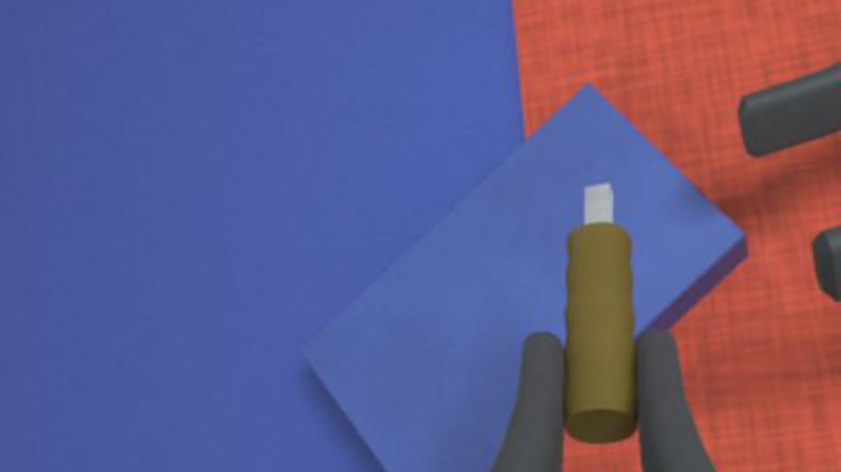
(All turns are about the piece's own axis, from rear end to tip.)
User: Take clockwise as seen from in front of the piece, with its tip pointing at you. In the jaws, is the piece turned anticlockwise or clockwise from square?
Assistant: Clockwise
